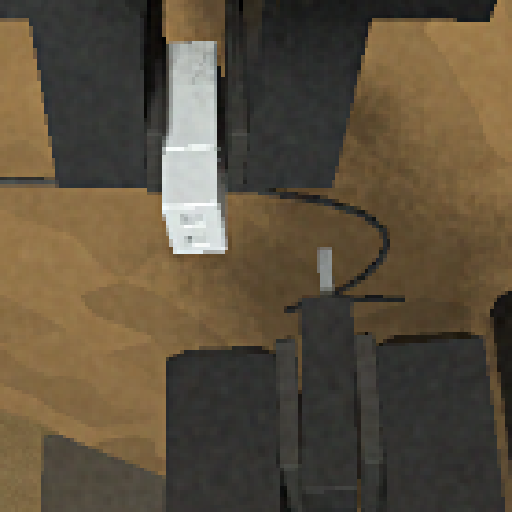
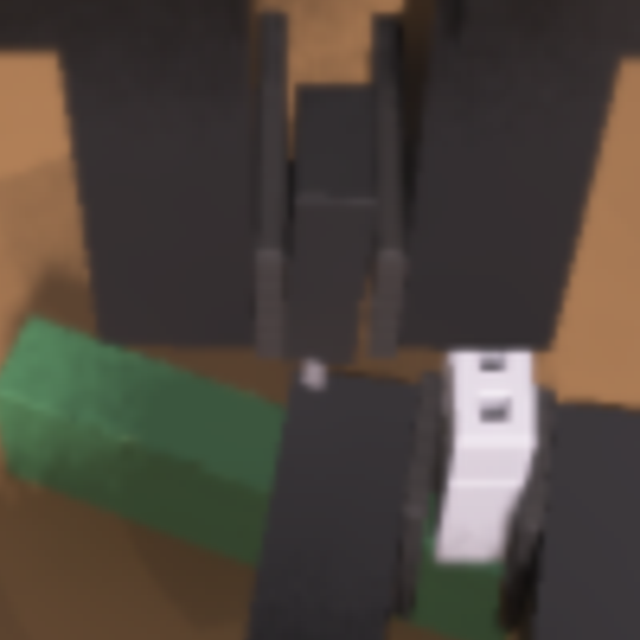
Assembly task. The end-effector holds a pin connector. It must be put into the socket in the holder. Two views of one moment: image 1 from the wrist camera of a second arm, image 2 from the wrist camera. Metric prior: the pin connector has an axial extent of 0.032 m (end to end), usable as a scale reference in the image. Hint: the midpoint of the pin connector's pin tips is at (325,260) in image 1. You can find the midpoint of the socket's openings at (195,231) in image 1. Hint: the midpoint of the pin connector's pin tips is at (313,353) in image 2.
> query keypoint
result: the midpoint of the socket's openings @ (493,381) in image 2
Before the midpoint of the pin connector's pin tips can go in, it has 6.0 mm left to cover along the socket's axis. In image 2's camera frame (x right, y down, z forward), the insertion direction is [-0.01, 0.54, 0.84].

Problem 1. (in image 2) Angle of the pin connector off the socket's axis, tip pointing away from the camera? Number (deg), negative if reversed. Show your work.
If it were straight, the pin connector would be seen about 29° from end-on
It's seen about 30° from end-on
Its tail end leans 30 - 29 = 1° away from the camera, so its tip points towards the camera
=> -1
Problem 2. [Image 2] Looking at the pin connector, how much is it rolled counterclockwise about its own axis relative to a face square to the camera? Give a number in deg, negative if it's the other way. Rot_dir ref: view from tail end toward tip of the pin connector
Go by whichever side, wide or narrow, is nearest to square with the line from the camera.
+5
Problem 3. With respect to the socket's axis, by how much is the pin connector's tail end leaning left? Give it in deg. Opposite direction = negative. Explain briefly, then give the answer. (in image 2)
Tip at (313,353)
30 mm back along its center line: (334,152)
If it were straight, that would be at (320,159)
The difference has a component of 12.8 px right
At about 13.23 px/mm, that's 12.8 / 13.23 = 1.0 mm
Its tail end leans asin(1.0 / 30) = 2° that way, so its tip points left
=> -2
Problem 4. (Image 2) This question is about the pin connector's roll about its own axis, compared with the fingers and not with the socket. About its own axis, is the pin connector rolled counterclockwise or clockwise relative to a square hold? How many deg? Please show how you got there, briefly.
Across its tip, its midline runs from (304,352) to (321,353)
Square in the fingers, that would run from (304,352) to (321,353)
So it's rolled about 0°
=> 0°
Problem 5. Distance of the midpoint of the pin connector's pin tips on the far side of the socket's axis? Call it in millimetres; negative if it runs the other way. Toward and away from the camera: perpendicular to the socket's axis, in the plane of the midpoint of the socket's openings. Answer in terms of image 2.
-2.5
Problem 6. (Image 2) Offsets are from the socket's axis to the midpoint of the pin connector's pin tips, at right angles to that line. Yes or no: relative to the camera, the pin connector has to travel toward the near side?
No
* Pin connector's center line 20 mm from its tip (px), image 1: (329,409)
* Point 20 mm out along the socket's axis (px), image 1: (195,371)
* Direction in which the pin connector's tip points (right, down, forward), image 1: [0.04, -0.80, 0.59]
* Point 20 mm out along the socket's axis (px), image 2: (516,267)
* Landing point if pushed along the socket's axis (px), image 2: (312,385)
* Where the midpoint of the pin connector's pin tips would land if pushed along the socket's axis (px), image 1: (322,220)
